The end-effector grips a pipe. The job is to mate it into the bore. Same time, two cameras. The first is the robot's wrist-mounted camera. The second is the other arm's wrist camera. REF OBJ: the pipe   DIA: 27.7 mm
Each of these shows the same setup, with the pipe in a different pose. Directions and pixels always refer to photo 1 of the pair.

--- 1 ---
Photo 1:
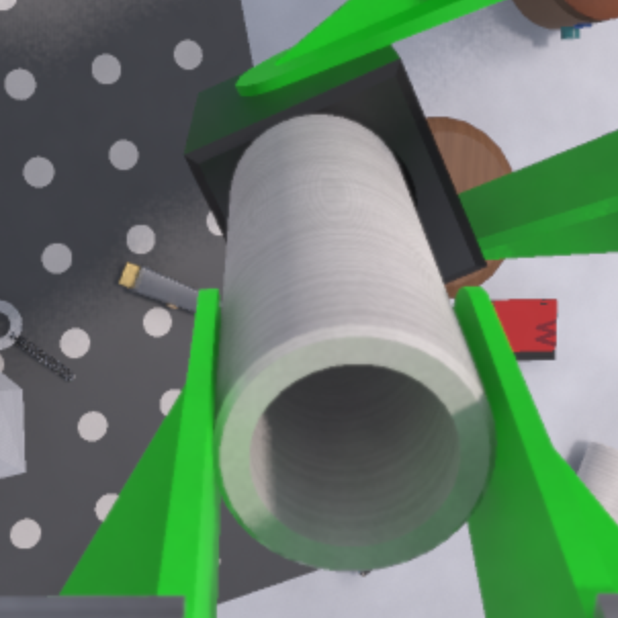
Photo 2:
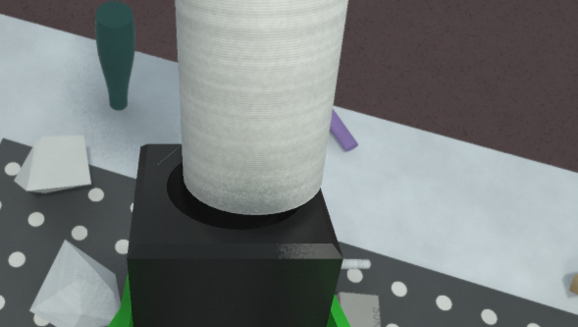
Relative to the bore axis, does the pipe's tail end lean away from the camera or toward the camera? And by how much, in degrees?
away, 2.2°
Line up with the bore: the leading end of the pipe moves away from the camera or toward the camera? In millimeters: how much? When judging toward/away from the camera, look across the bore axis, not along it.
away, 2.9 mm
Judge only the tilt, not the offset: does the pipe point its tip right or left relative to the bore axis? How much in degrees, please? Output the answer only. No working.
right, 0.6°
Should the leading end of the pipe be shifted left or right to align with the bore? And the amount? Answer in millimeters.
right, 1.9 mm

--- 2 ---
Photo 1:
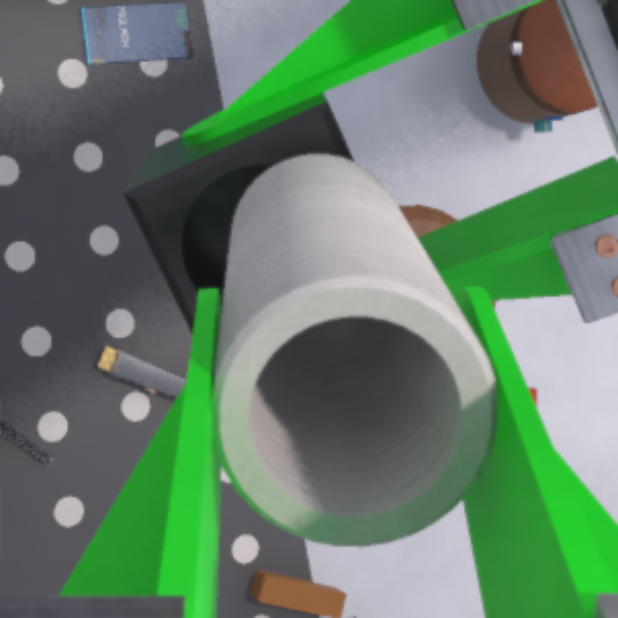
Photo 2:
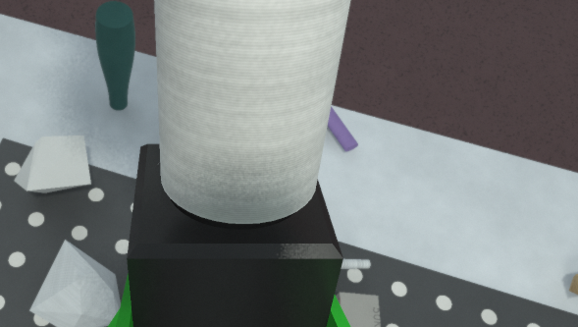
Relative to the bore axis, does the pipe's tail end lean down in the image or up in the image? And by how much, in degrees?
0.0°
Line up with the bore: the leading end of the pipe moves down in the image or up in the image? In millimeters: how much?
down, 3.1 mm
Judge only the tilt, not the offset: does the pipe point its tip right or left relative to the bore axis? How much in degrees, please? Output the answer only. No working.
0.0°
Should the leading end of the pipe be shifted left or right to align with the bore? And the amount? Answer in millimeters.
left, 8.5 mm

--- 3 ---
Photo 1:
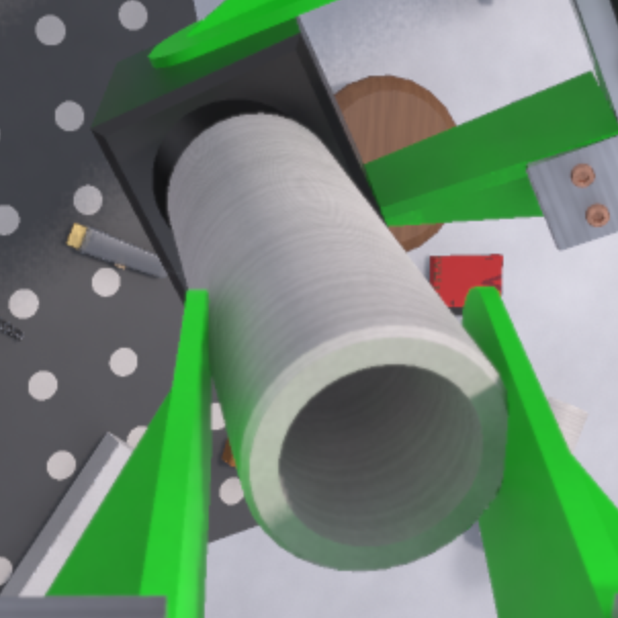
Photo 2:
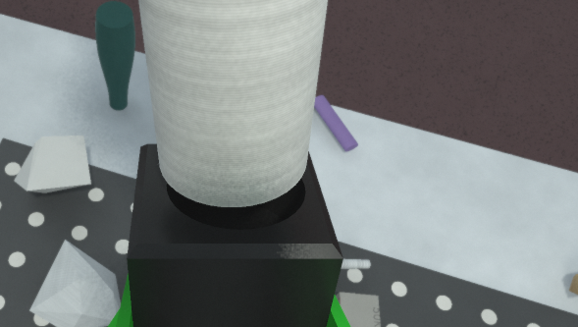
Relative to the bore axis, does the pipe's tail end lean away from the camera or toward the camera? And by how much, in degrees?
away, 0.7°
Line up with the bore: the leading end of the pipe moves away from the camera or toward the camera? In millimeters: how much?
toward, 0.3 mm
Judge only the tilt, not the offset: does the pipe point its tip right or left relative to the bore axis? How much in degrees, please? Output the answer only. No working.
left, 7.8°
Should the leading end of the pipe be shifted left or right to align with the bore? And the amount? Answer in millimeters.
left, 2.8 mm

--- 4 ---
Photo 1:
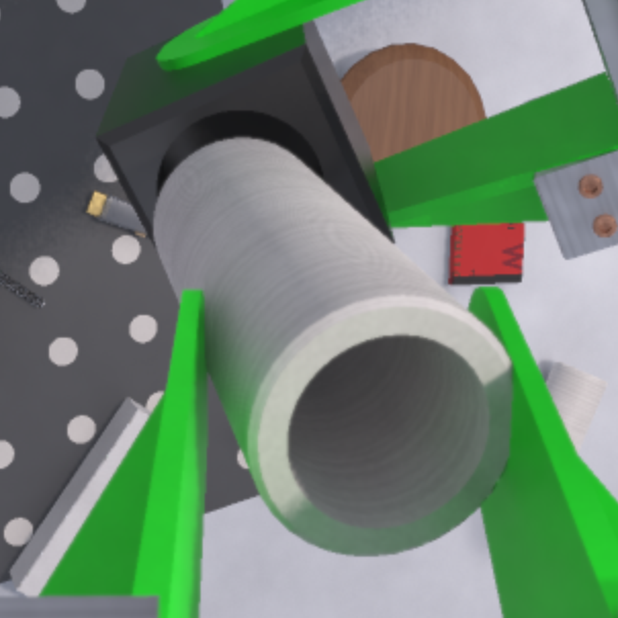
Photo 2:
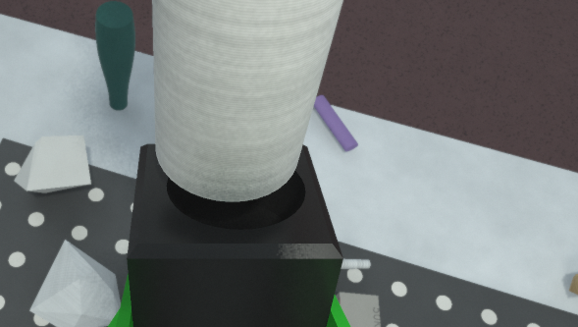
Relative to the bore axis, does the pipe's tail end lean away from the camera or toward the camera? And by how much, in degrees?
toward, 7.9°
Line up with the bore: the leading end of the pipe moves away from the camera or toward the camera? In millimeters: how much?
toward, 2.3 mm
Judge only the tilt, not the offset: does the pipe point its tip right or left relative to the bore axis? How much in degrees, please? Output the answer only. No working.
left, 11.4°

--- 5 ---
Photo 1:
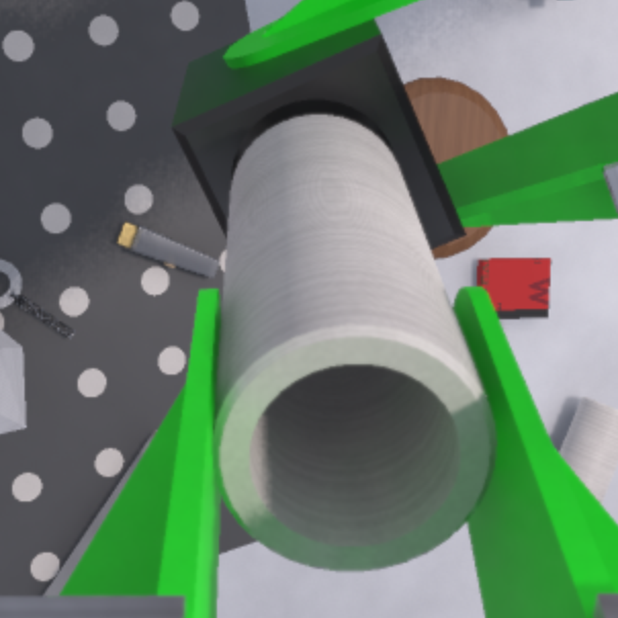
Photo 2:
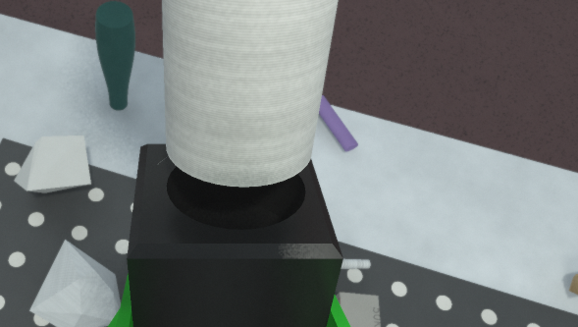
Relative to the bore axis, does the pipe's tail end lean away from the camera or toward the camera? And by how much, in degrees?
0.0°
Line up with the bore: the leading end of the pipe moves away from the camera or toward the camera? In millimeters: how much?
0.0 mm
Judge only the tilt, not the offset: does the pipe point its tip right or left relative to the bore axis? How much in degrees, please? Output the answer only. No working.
0.0°
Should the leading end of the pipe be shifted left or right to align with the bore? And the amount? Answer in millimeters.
0.0 mm
